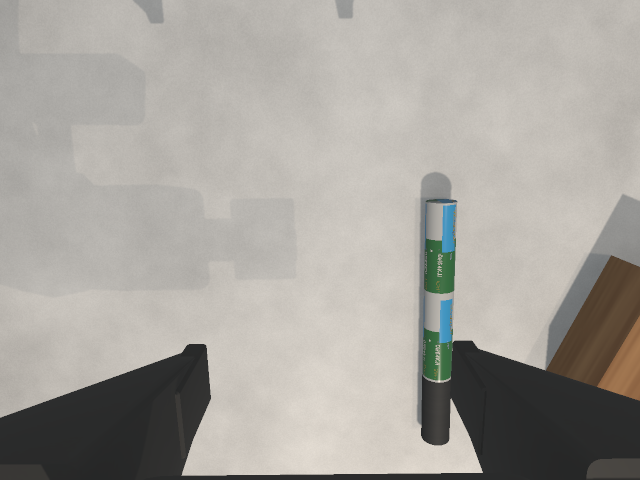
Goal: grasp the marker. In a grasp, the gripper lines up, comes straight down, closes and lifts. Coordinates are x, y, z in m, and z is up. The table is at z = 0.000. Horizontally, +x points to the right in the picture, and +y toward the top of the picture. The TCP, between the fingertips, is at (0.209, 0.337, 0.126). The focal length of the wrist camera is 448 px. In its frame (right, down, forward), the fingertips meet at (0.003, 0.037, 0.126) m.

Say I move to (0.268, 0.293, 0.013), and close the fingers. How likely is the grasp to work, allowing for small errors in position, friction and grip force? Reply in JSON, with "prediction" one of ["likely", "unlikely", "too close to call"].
{"prediction": "too close to call"}
